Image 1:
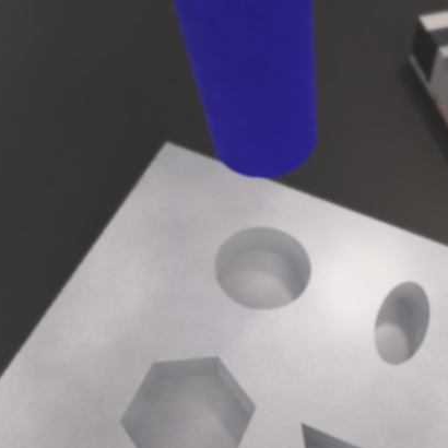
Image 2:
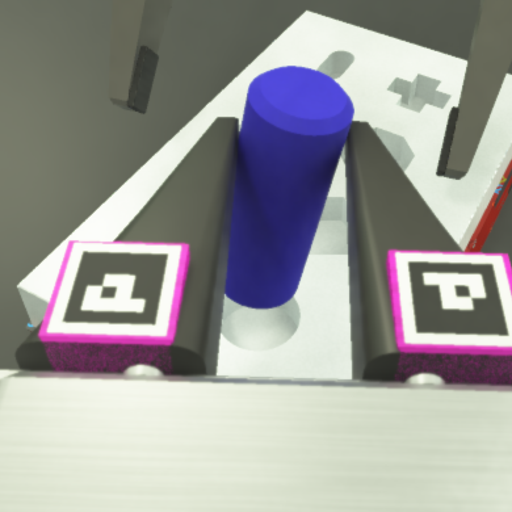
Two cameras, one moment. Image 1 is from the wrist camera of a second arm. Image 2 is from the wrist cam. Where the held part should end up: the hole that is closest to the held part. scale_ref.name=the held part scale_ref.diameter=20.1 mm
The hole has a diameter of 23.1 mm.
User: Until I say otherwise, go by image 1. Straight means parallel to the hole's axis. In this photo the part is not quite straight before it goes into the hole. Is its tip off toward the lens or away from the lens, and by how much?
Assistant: Away from the lens, 3°
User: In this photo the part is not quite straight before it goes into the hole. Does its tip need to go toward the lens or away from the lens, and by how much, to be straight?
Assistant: Toward the lens, 3°
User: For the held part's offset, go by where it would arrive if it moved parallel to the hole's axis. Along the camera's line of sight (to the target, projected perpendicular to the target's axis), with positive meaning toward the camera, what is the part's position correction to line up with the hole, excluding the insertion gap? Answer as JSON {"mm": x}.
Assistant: {"mm": 10.7}
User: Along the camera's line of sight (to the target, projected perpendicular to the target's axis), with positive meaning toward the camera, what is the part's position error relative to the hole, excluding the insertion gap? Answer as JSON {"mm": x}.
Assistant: {"mm": -10.7}
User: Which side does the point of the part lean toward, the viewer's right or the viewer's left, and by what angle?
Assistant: The viewer's right, 10°
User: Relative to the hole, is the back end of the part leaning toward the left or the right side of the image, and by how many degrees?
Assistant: Toward the left side, 10 degrees
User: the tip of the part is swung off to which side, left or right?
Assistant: right
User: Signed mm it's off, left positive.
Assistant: 2.0 mm
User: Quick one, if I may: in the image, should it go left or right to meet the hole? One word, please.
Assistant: right
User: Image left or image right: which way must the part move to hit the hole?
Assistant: Image right
